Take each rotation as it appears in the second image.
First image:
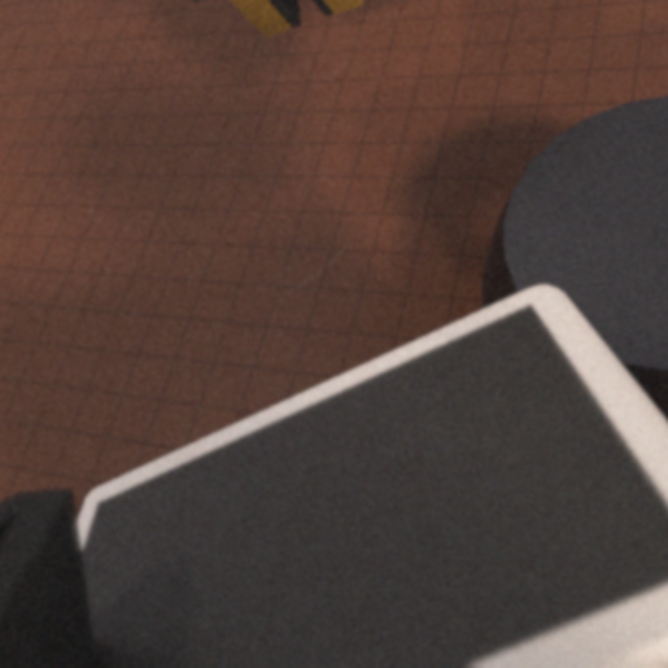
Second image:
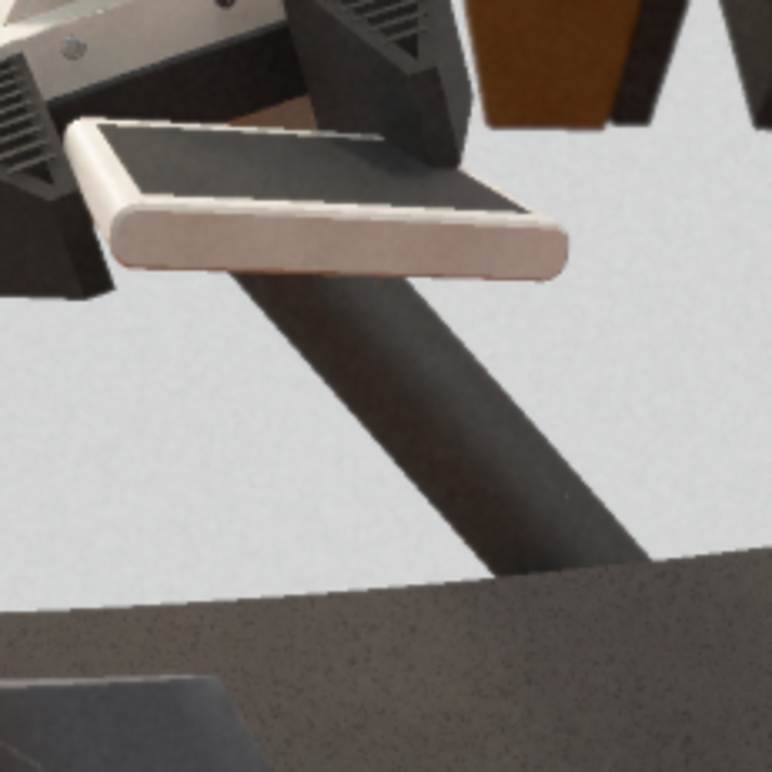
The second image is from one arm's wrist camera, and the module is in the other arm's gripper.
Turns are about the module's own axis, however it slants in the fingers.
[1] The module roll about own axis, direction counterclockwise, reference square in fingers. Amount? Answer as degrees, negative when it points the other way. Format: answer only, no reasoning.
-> -23

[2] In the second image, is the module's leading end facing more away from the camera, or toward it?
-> toward

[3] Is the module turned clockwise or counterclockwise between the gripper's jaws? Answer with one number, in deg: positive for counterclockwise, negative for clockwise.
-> -23
